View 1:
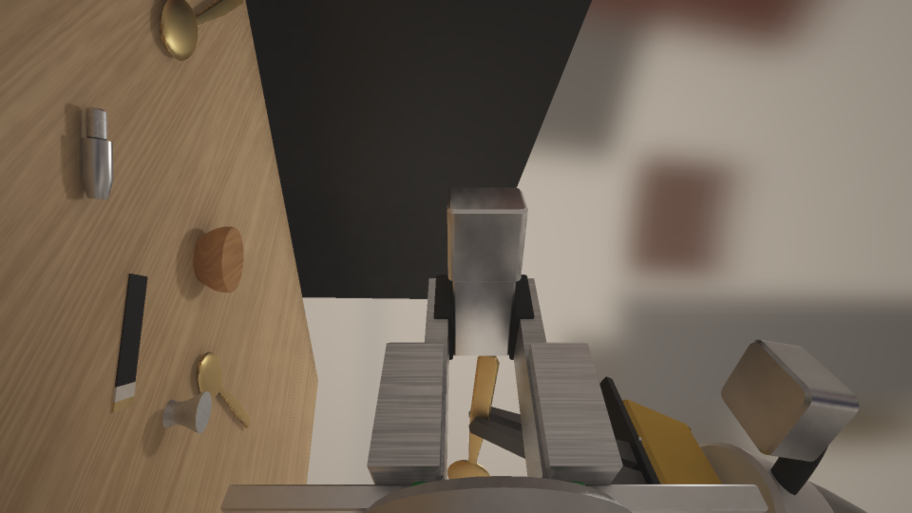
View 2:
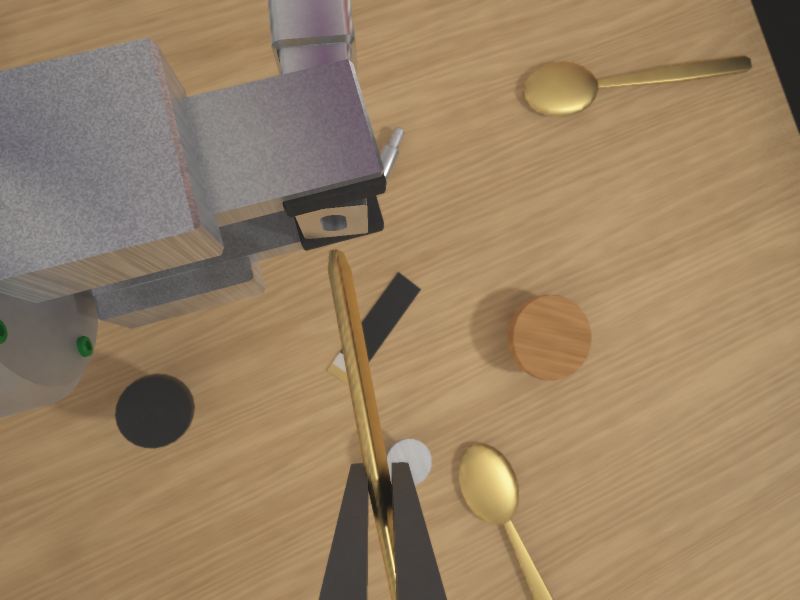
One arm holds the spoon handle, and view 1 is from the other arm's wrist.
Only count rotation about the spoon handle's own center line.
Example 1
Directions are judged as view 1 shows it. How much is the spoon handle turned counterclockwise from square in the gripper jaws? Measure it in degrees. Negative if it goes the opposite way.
-15.6
